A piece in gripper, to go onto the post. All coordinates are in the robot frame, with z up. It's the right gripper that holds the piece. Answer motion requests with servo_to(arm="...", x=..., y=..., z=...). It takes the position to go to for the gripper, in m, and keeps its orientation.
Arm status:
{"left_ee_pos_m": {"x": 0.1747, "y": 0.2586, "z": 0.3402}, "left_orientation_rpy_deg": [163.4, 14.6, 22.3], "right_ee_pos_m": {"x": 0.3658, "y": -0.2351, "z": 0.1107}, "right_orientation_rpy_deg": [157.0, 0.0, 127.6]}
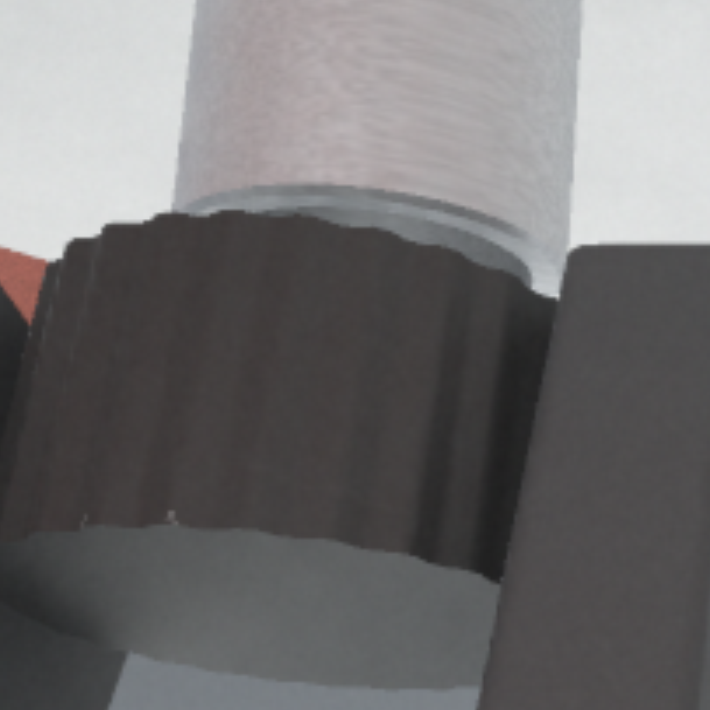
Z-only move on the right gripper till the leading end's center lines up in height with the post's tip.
servo_to(arm="right", x=0.3658, y=-0.2351, z=0.1048)

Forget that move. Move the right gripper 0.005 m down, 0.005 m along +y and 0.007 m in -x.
servo_to(arm="right", x=0.3588, y=-0.2301, z=0.1057)
